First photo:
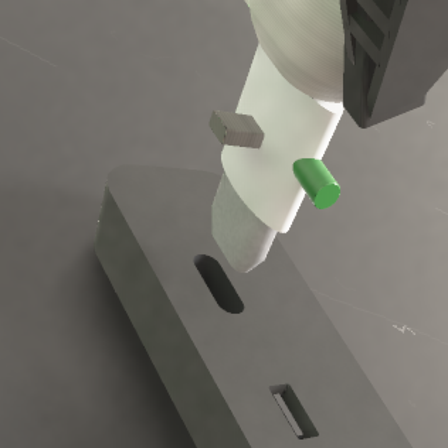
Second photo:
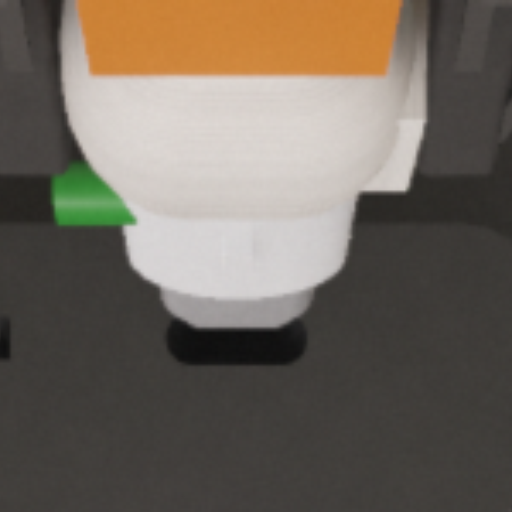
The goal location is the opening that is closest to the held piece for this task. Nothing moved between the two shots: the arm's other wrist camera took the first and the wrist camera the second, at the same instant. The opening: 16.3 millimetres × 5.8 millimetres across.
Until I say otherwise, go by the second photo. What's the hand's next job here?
It's lined up and straight, so guide it straight in.
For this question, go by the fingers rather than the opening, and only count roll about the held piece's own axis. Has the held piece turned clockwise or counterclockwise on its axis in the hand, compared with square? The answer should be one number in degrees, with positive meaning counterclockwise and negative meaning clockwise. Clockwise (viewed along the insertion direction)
0.0
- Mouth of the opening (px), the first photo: (218, 283)
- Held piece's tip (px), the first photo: (230, 250)
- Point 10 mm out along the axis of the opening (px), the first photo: (235, 242)
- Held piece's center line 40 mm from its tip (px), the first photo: (319, 27)
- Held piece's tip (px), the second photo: (237, 308)
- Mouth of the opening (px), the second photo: (236, 338)
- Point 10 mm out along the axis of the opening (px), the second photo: (236, 301)
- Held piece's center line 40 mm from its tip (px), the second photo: (237, 93)
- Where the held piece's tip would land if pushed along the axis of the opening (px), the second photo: (237, 337)
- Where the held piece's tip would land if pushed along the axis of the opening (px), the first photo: (218, 283)
